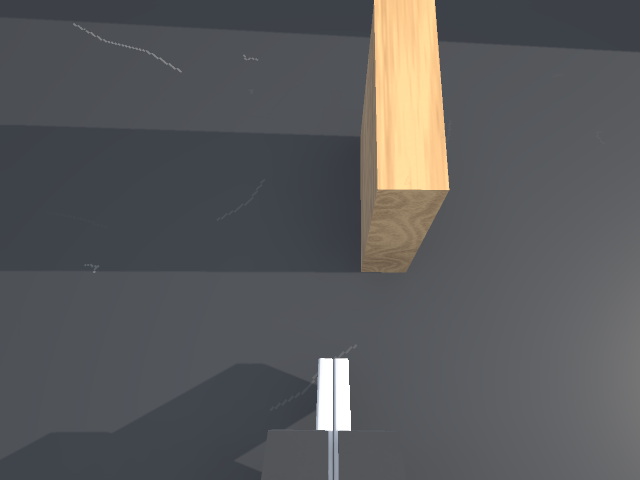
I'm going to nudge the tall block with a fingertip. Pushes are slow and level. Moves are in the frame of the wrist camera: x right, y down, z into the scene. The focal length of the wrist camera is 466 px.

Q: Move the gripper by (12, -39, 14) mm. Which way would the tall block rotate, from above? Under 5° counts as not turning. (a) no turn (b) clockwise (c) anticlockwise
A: a

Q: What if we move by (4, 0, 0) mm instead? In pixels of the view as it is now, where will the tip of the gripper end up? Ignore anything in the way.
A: (348, 376)
